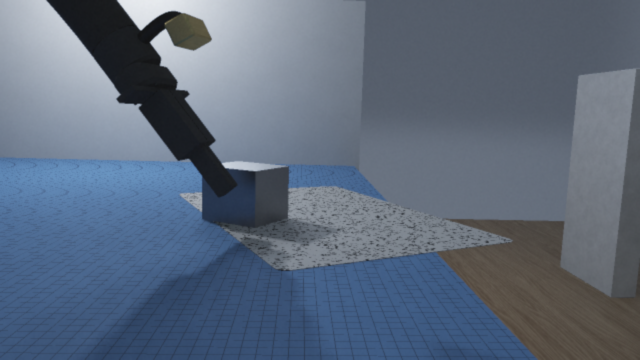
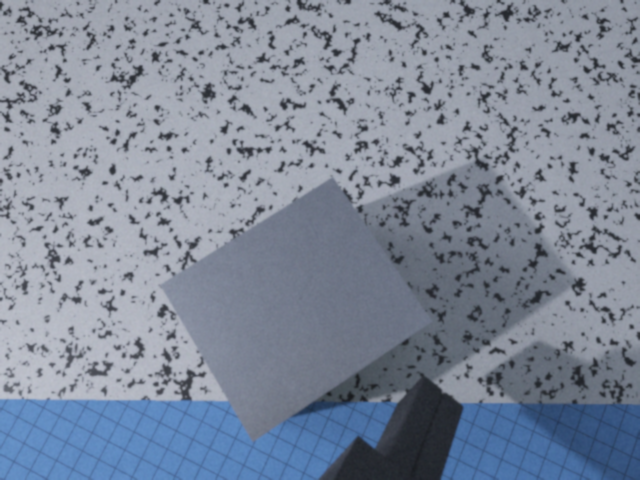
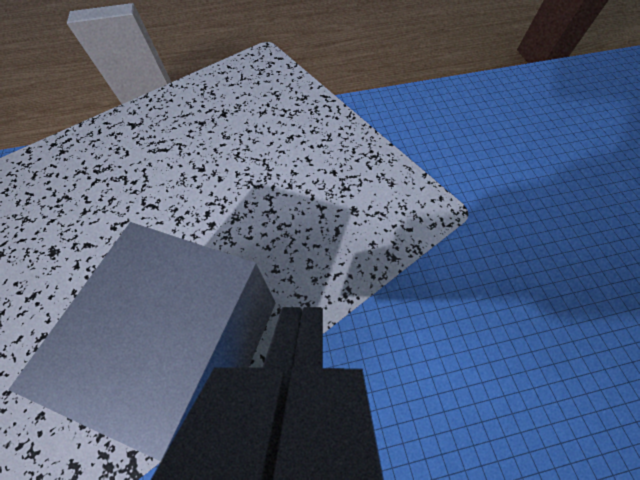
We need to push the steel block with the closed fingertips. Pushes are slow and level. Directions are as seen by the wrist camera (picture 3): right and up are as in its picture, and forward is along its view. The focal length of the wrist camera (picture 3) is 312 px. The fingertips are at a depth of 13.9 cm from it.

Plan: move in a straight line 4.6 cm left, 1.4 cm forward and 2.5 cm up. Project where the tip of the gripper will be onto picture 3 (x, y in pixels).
(209, 266)

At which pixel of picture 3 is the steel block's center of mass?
(175, 335)

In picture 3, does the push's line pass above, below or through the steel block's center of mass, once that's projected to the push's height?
Above it

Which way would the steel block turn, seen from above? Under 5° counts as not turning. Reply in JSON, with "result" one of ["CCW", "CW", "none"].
{"result": "CCW"}
